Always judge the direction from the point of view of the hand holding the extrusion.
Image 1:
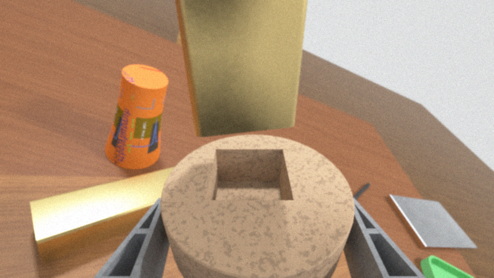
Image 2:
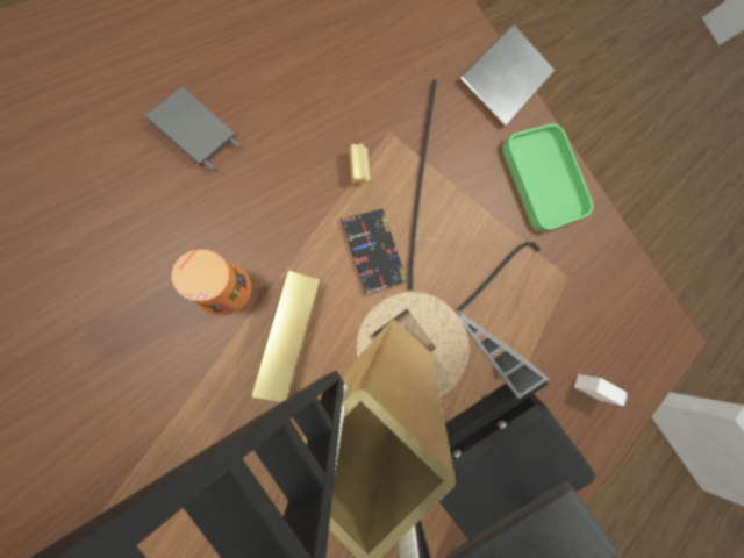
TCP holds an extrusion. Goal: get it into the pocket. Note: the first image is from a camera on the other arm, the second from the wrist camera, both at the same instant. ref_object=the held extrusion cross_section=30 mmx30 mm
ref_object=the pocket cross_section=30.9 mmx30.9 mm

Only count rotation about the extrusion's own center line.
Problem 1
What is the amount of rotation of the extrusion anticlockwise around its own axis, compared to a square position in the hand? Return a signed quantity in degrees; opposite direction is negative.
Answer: 21
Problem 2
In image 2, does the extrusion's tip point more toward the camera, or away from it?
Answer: away
